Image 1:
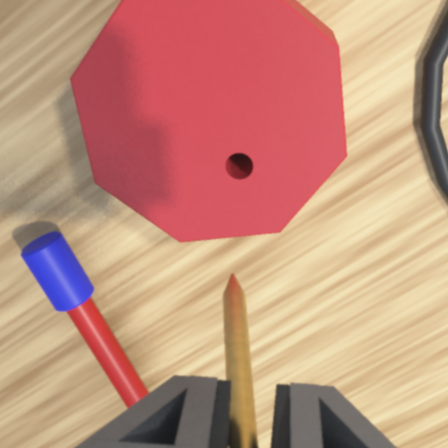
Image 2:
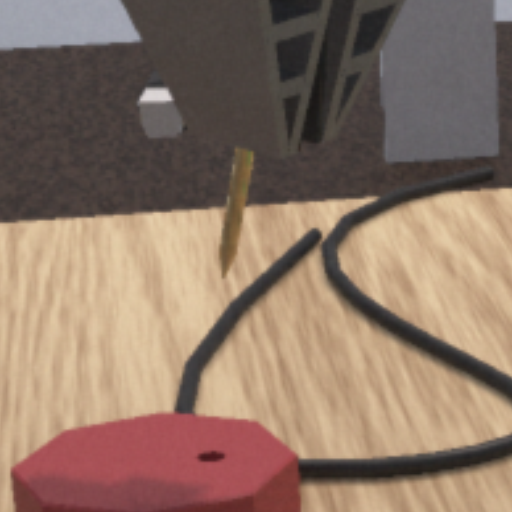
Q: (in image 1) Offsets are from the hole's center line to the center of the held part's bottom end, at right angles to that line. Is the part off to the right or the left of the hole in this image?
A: The right
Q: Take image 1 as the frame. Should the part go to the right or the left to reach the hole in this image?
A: The left
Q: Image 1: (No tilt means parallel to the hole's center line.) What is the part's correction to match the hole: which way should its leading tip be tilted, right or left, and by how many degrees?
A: Right, 8.0 degrees
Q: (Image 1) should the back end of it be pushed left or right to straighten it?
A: left
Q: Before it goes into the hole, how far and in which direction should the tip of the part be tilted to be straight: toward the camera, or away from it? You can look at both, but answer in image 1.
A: 10.4° away from the camera
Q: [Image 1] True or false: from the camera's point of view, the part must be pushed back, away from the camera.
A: False
